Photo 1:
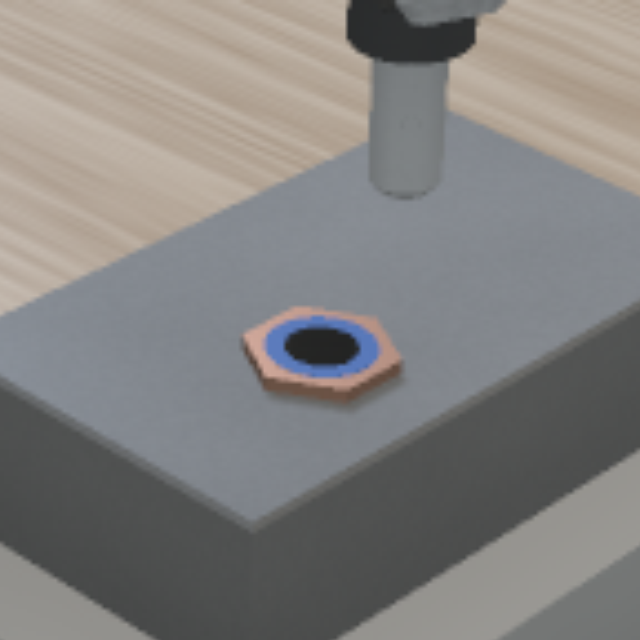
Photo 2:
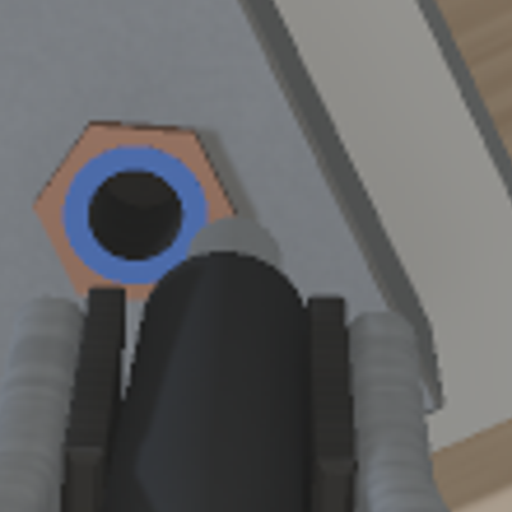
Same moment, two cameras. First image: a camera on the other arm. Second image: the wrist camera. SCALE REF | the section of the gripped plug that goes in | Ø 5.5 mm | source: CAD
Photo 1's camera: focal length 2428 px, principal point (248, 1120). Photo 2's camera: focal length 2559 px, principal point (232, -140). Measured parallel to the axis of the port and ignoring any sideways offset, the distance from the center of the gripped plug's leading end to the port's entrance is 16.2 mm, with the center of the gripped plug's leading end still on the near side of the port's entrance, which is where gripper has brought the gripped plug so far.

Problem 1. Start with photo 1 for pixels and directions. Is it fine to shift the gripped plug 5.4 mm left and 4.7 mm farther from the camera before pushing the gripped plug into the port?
Not yet. Tilt the gripped plug's rear end 2° right, pivoting on its leading end. Then make that move, and push it straight in.
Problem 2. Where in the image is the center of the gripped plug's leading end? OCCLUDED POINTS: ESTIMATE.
(404, 187)
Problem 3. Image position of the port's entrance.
(321, 347)
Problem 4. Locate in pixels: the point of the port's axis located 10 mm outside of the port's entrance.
(329, 229)
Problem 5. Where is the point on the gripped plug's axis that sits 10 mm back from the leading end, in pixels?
(410, 51)
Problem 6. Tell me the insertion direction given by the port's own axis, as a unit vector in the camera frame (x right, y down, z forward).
[-0.04, 0.67, 0.74]
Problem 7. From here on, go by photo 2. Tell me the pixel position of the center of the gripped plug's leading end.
(234, 256)
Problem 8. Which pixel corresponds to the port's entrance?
(135, 215)
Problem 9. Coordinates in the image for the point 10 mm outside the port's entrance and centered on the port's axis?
(127, 268)
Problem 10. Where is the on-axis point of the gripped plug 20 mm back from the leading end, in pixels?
(216, 401)
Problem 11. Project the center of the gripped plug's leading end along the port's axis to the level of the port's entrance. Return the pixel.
(237, 171)
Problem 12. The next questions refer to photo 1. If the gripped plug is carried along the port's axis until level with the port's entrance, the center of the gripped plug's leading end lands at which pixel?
(387, 383)
